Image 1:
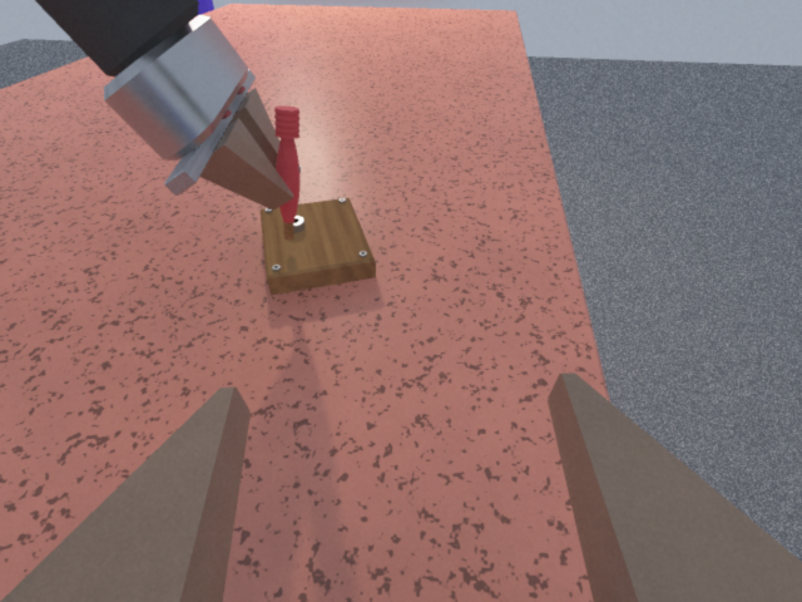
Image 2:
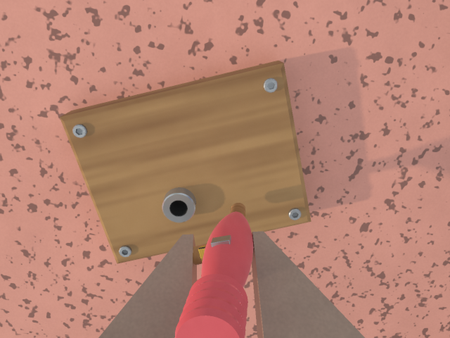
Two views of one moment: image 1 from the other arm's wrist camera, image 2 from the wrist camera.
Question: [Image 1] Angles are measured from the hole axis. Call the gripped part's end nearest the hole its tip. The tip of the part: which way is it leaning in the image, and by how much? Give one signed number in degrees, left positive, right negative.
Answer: 8°

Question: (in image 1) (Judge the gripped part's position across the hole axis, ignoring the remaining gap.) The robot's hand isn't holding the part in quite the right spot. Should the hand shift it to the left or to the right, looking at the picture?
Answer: It should shift it to the right.

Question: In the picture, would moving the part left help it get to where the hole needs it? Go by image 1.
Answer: No

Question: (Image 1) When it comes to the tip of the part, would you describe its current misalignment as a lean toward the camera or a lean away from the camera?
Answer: Toward

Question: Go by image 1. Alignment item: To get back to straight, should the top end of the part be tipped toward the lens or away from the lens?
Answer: The top end should be tipped 6° toward the lens.

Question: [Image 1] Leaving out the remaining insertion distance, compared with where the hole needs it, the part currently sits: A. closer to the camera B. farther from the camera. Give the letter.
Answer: A

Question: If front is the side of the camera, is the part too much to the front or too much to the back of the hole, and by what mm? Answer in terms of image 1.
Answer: Too much to the front, 19 mm.

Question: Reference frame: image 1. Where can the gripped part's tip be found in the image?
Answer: [288, 238]

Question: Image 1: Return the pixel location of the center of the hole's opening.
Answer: [294, 220]

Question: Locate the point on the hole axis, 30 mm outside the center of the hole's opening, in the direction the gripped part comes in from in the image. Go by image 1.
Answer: [286, 171]

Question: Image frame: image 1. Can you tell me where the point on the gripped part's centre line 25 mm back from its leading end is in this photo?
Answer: [288, 193]

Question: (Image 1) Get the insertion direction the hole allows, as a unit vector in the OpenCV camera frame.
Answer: [0.00, 0.76, 0.65]

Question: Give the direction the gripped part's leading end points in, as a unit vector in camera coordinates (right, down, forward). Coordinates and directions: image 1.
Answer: [-0.11, 0.84, 0.53]

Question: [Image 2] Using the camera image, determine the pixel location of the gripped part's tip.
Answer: [238, 209]

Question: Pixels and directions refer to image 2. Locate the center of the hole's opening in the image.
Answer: [178, 208]

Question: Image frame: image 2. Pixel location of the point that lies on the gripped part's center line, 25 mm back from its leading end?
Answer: [231, 240]

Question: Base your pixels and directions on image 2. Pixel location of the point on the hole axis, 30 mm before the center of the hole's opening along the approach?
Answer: [168, 259]

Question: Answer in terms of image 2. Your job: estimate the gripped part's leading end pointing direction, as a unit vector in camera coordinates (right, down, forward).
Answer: [0.11, -0.22, 0.97]

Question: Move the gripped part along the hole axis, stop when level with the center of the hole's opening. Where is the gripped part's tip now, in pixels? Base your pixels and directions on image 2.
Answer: [238, 208]

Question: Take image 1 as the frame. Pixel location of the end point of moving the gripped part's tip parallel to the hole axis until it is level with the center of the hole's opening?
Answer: [289, 239]

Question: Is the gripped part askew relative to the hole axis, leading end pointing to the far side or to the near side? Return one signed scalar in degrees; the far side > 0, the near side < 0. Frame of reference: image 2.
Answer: +7

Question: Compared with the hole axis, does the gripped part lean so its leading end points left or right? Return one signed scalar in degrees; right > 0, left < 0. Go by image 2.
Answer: +8

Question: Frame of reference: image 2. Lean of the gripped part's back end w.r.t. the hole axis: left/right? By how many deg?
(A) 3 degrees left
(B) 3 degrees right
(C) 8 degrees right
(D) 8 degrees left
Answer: D
